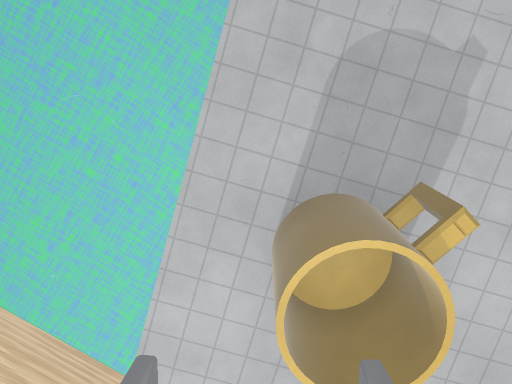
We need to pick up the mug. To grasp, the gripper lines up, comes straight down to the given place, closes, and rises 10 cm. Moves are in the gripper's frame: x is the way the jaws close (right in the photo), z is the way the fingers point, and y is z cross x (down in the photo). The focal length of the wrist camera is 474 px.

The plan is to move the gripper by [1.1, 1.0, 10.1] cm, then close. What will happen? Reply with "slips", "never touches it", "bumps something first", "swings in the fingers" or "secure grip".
secure grip
